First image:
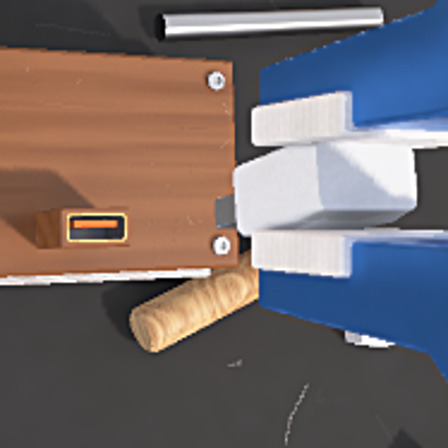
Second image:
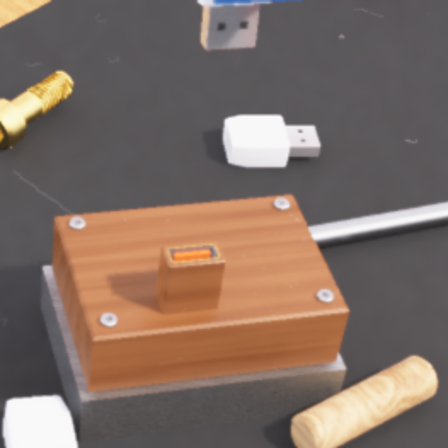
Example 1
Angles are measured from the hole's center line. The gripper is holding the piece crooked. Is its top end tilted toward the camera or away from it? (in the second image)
away
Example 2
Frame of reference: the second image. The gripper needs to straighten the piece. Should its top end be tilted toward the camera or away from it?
toward
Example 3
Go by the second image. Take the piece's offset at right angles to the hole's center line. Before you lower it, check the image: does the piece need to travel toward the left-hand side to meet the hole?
Yes
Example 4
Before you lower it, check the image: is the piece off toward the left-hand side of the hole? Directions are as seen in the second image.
No
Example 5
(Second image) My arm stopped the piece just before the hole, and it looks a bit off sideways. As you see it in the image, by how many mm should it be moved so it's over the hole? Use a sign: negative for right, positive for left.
+1 mm
